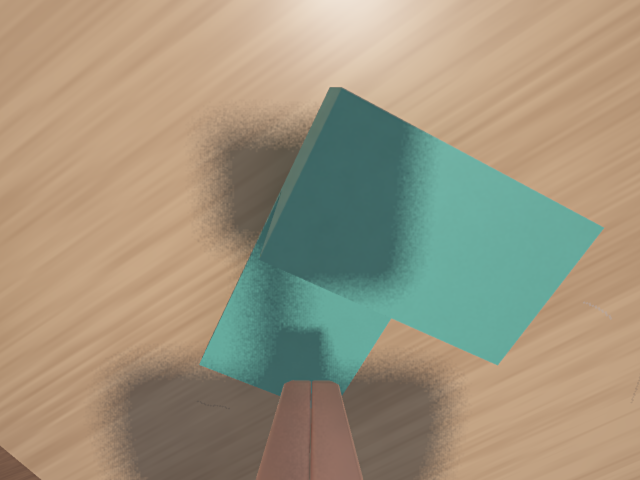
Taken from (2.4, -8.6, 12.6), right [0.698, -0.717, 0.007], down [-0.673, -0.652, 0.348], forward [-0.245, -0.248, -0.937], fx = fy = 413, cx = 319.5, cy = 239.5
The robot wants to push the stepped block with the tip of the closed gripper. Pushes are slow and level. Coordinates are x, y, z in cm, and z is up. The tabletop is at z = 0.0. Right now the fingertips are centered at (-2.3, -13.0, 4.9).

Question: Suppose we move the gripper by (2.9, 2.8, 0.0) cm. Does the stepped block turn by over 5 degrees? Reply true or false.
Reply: true
